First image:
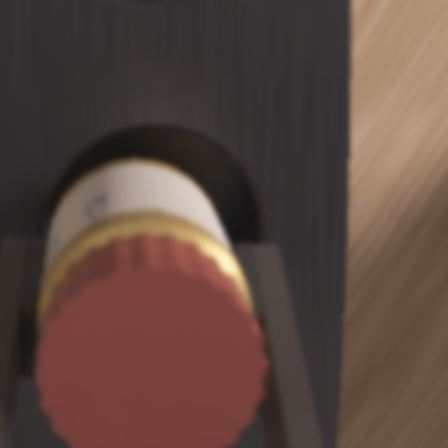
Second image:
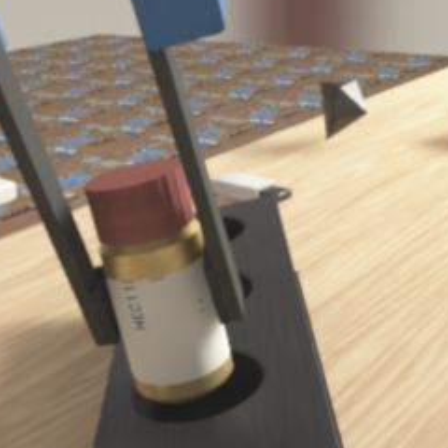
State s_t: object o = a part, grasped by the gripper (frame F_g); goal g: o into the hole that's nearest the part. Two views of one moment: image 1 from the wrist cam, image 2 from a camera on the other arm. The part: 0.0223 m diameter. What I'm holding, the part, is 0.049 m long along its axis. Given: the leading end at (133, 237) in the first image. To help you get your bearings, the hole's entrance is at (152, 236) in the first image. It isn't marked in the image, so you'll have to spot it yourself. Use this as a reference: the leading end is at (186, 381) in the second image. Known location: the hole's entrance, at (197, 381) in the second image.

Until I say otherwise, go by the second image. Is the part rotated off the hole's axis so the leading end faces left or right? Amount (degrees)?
Left, 2°
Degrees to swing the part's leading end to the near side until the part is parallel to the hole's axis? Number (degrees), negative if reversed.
-2
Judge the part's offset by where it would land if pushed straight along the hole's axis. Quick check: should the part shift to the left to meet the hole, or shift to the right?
It should shift to the right.
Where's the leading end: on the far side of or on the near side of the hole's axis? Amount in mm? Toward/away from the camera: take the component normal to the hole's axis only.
0 mm
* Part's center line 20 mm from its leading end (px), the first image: (139, 281)
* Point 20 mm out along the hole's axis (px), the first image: (157, 287)
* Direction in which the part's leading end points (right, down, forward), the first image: [0.01, -0.04, 1.00]
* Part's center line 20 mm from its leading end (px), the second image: (165, 301)
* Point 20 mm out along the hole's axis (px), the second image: (175, 304)
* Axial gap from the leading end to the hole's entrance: 1 mm
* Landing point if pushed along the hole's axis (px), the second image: (186, 383)
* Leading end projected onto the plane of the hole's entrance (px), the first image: (133, 236)
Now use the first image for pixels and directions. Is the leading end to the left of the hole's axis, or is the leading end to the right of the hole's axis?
Left
